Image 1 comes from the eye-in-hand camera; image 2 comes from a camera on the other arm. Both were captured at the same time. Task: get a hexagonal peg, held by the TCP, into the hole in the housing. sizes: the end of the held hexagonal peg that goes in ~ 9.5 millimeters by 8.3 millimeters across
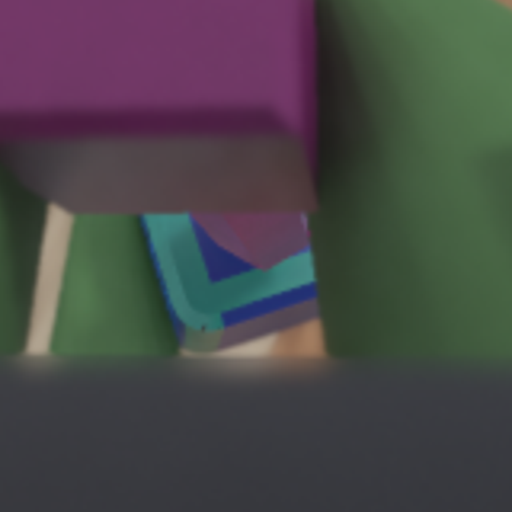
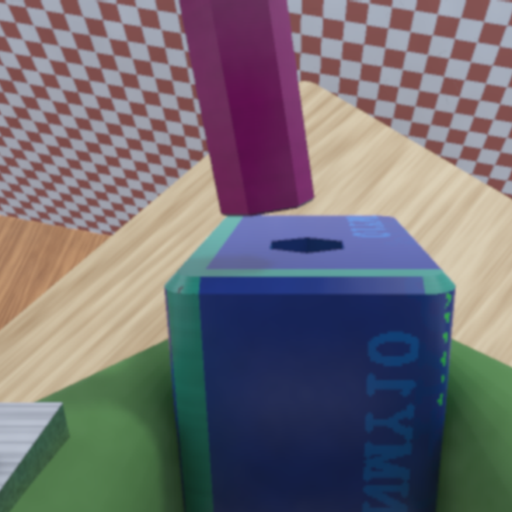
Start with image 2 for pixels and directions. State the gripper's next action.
Tilt the hexagonal peg's rear end 8° right, pivoting on its tip. Roll it 19° counterclockwise, as seen from its rear end. Move the hexagonal peg 4.0 mm right and 8.7 mm to the far side. Then guide it straight in.
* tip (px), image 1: (264, 218)
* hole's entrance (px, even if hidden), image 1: (267, 129)
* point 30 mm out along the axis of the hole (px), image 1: (293, 32)
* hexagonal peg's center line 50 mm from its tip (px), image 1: (194, 91)
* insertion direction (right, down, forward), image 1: [-0.01, 0.36, 0.93]
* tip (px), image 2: (268, 208)
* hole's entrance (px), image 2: (306, 244)
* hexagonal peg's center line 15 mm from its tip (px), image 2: (240, 41)
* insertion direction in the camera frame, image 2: [0.00, 0.94, 0.34]
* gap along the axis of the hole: 5.3 mm
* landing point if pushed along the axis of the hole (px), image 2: (270, 261)
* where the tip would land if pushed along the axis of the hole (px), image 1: (260, 228)
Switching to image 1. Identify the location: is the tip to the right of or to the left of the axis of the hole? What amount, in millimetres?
left, 0.8 mm
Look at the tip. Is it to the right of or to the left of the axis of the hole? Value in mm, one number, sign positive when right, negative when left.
-0.8
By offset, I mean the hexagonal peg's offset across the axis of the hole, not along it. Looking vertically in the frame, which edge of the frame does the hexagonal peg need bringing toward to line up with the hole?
The top edge
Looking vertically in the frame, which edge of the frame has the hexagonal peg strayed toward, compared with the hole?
The bottom edge
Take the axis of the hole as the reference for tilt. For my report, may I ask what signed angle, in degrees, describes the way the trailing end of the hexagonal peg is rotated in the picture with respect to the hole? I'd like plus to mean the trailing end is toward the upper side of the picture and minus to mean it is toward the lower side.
-2°
